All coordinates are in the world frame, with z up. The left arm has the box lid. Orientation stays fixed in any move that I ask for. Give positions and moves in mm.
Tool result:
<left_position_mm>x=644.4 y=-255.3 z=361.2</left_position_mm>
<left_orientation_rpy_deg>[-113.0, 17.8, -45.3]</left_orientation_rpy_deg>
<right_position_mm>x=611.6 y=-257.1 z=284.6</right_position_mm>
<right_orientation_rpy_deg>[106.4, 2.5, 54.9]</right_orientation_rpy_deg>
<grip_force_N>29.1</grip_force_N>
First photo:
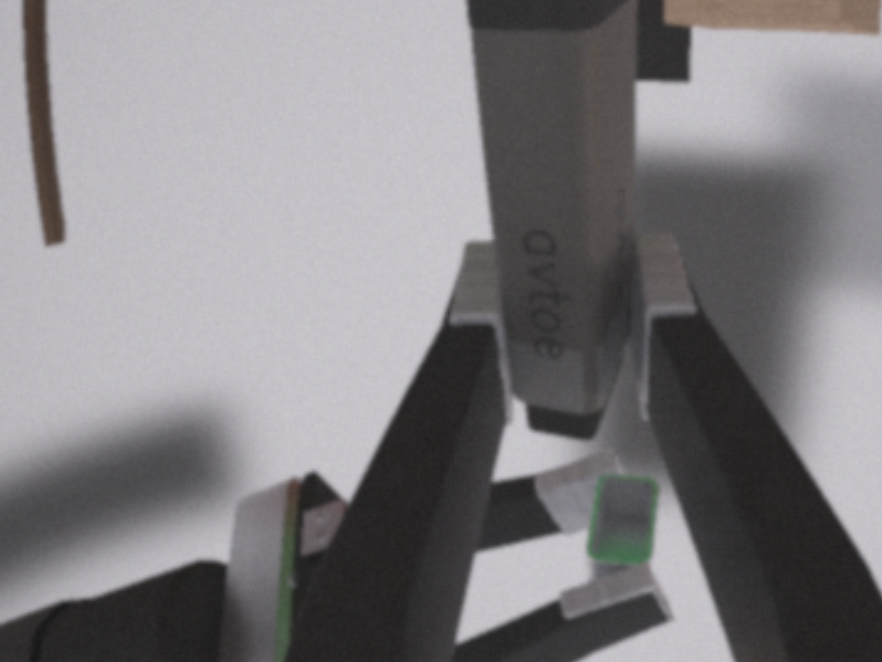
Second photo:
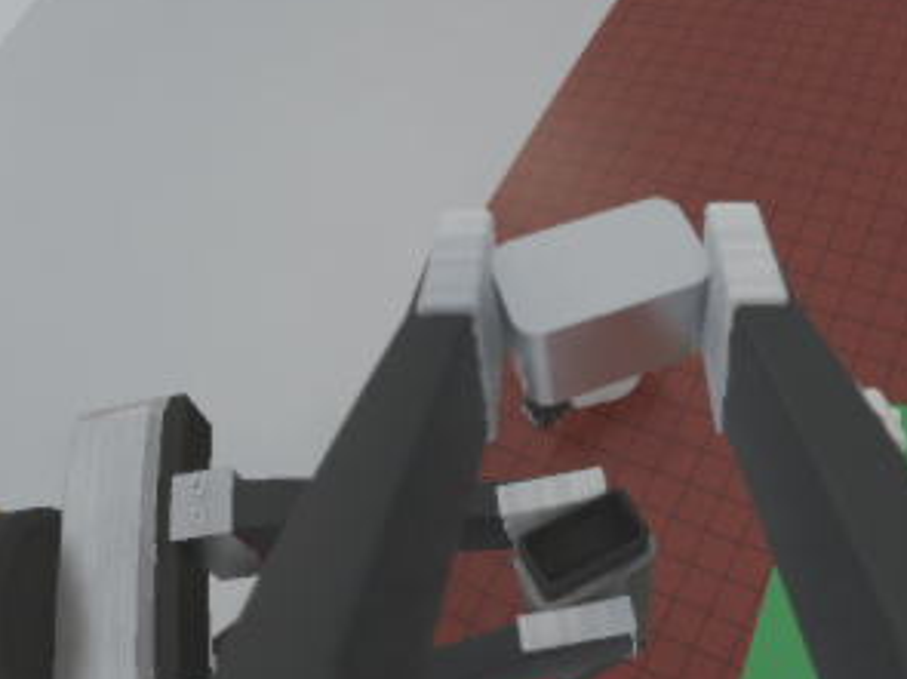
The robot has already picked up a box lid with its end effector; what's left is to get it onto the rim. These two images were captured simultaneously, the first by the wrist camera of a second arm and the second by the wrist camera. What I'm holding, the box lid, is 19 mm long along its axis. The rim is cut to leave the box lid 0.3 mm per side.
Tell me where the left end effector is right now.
x=644.4 y=-255.3 z=361.2

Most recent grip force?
29.1 N
